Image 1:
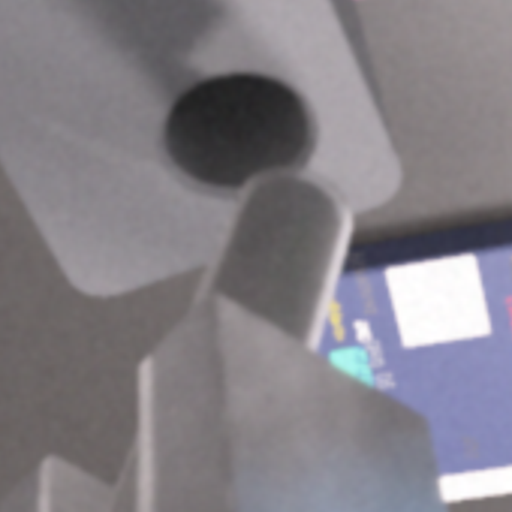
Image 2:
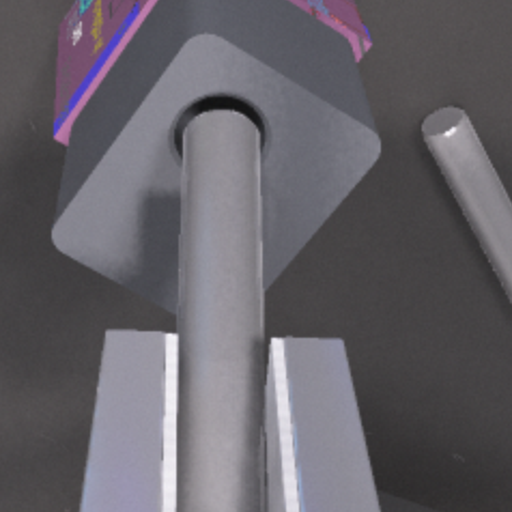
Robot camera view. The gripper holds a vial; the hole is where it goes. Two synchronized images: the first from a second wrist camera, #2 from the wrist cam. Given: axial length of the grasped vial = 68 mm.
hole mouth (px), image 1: (237, 136)
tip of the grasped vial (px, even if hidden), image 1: (293, 214)
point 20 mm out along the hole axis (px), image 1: (258, 264)
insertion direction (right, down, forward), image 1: [-0.02, -0.58, 0.81]
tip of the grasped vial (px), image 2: (221, 132)
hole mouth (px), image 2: (219, 139)
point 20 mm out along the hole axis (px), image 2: (223, 201)
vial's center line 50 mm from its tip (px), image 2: (220, 421)
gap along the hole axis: 9.0 mm
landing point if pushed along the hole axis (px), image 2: (219, 107)
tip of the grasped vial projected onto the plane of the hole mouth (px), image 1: (283, 159)
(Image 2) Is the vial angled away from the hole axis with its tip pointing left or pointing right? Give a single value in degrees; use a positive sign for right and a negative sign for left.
2
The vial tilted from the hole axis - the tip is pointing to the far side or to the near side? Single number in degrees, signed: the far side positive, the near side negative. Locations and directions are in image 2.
-21
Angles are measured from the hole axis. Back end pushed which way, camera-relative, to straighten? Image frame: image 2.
Toward the camera.
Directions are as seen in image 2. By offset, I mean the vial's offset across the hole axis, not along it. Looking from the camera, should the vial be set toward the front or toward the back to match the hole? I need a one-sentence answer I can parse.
It should be set toward the back.
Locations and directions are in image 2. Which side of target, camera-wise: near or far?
Near.
